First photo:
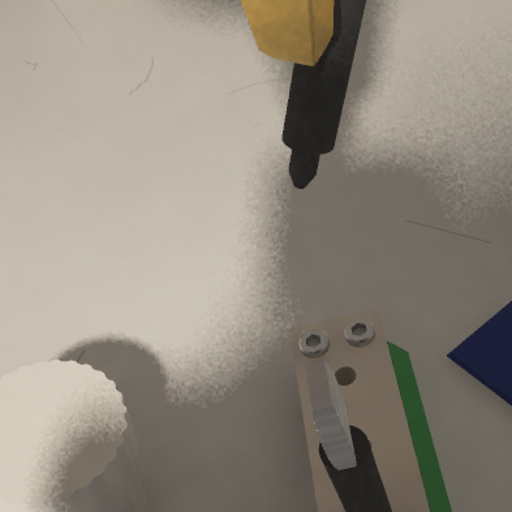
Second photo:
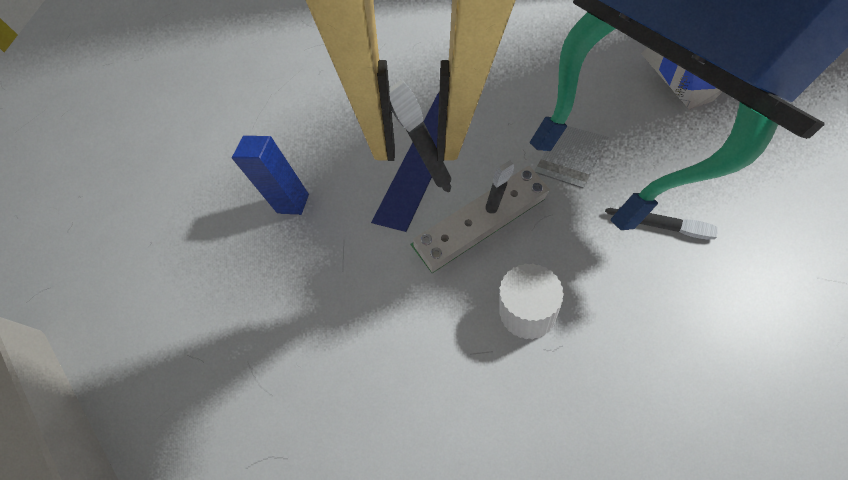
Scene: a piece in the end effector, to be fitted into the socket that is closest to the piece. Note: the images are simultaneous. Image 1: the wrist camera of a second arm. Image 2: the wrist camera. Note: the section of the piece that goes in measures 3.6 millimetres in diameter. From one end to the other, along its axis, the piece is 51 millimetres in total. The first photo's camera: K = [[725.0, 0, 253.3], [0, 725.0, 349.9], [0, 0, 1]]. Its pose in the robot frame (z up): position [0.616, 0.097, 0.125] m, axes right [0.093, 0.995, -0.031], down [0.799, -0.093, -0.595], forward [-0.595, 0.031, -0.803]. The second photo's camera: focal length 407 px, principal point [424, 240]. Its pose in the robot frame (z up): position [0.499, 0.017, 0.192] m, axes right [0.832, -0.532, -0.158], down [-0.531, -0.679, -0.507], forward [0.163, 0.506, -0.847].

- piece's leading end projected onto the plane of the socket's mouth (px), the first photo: [360, 381]
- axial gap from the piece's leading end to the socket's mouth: 48.8 mm
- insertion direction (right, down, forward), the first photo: [0.28, 0.55, 0.79]
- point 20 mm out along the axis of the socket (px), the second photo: [446, 224]
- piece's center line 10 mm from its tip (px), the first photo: [313, 112]
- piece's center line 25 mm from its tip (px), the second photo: [425, 146]
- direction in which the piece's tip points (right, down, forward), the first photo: [-0.12, 0.72, 0.69]
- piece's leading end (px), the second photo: [448, 190]
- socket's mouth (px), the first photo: [345, 376]
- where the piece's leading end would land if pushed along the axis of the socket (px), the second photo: [445, 232]
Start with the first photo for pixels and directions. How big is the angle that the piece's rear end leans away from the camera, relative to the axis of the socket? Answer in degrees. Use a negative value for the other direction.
+7
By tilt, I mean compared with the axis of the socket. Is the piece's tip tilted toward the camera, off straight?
Yes.
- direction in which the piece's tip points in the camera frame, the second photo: [0.37, 0.53, 0.76]
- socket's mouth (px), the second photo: [444, 238]
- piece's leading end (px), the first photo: [299, 185]
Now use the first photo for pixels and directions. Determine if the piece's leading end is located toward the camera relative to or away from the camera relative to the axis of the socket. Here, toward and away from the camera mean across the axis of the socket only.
toward
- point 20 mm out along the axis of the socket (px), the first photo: [323, 311]
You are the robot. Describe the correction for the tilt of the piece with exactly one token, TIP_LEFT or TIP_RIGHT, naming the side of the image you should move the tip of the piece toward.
TIP_RIGHT
